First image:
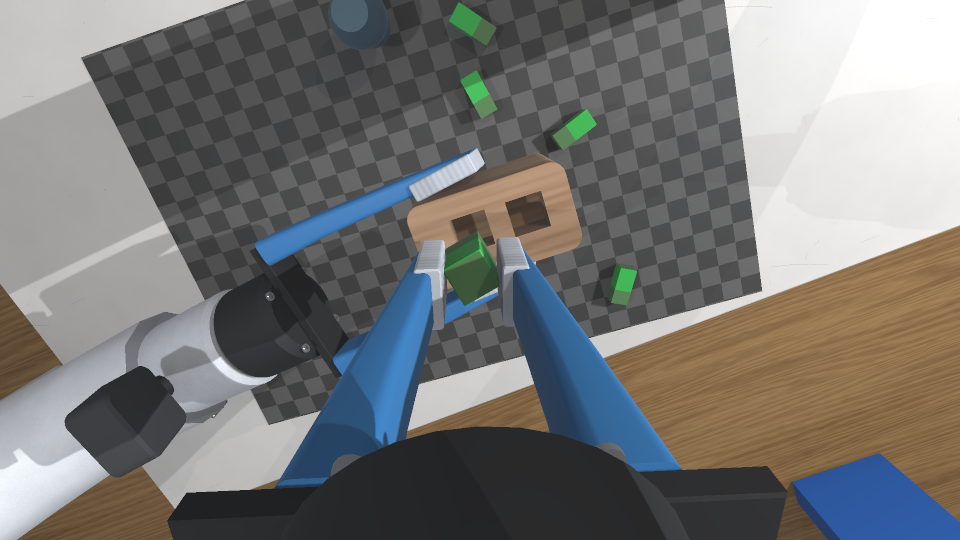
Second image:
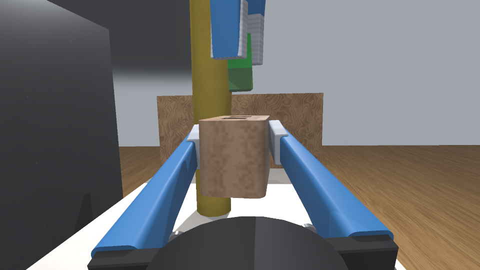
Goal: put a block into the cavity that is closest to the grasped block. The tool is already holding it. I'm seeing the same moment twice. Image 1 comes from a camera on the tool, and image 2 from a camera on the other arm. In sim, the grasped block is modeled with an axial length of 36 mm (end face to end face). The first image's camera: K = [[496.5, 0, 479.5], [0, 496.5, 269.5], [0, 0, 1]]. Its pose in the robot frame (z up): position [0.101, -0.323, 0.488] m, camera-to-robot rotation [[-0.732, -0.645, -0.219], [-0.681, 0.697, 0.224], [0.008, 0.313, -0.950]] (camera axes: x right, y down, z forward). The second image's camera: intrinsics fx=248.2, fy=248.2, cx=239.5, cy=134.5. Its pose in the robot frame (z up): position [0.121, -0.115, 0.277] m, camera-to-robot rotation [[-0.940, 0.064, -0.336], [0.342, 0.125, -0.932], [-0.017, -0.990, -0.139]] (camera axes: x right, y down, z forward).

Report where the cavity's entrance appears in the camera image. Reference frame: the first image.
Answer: [472, 232]
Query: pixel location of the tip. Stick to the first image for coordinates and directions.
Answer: [470, 254]
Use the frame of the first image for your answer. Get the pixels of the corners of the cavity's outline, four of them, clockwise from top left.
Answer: [448, 220], [484, 209], [495, 243], [460, 255]
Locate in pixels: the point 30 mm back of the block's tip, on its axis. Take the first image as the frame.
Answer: [471, 274]
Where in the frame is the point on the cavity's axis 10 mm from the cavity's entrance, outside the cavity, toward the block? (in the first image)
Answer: [472, 237]
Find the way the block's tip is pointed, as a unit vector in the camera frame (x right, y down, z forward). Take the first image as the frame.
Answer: [-0.03, -0.27, 0.96]
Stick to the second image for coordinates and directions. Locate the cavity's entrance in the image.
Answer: [234, 118]
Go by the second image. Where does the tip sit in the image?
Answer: [240, 90]
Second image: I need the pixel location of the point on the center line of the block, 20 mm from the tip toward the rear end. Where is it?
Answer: [239, 60]
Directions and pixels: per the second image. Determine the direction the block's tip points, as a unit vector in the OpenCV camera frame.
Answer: [0.05, 0.99, 0.10]
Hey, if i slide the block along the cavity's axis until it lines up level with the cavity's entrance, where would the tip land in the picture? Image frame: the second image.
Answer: [240, 118]
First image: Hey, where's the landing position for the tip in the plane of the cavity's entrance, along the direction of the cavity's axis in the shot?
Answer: [470, 243]
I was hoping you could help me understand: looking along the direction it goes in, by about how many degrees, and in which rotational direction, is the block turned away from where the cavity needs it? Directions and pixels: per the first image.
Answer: 12° counterclockwise
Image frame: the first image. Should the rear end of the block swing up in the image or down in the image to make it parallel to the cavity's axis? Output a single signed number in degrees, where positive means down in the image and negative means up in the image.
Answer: 2
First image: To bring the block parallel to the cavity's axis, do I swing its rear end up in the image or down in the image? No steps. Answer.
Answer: down
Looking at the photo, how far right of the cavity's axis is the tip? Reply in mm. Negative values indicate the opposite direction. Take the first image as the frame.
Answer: -1
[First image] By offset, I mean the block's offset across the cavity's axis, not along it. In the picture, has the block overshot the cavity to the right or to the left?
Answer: It has overshot to the left.
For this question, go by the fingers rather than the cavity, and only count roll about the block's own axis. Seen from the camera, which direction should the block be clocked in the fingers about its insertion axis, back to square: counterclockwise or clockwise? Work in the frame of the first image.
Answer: clockwise
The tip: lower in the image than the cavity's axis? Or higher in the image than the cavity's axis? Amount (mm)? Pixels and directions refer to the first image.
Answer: lower, 5 mm
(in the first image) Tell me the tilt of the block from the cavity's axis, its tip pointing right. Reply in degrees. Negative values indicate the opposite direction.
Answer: 0
